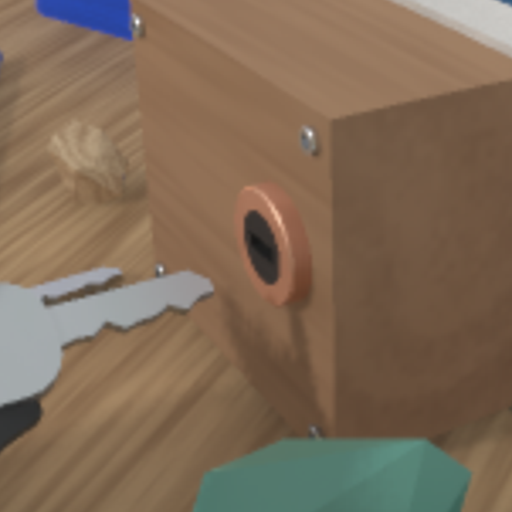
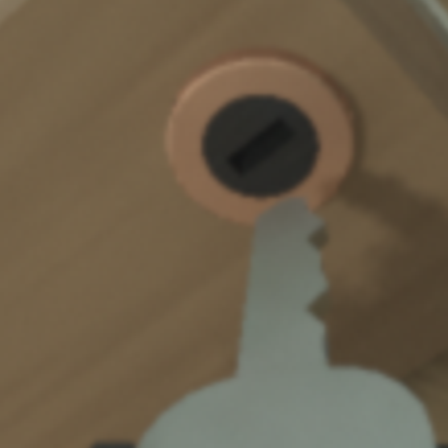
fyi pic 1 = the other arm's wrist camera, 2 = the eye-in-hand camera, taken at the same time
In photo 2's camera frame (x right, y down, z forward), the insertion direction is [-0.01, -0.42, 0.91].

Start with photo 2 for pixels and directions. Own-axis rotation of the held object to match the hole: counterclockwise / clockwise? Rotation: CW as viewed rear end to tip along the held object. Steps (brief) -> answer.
Across its tip, its midline runs from (285,208) to (307,205)
Matched to the hole, that would run from (287,213) to (304,200)
So it's rolled about 31° clockwise
=> counterclockwise

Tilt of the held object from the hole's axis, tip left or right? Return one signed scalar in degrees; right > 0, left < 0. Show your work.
Tip at (296,206)
30 mm back along its center line: (286,399)
If it were straight, that would be at (299,409)
The difference has a component of 12.5 px left
At about 12.8 px/mm, that's 12.5 / 12.8 = 1.0 mm
Its rear end leans asin(1.0 / 30) = 2° that way, so its tip points right
=> 2

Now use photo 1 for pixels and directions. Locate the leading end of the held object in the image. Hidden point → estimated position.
(210,288)

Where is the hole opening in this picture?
(261,247)

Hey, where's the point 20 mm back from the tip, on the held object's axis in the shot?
(102,317)

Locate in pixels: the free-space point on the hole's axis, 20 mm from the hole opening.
(157,278)

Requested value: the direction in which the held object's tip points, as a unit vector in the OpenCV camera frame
[0.87, -0.29, 0.40]

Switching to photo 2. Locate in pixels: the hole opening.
(260,147)

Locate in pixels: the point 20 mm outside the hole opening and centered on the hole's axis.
(255,243)

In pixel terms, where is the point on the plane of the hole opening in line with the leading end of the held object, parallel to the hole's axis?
(295,155)

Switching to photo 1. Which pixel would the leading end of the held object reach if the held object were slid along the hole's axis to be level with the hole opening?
(268,270)
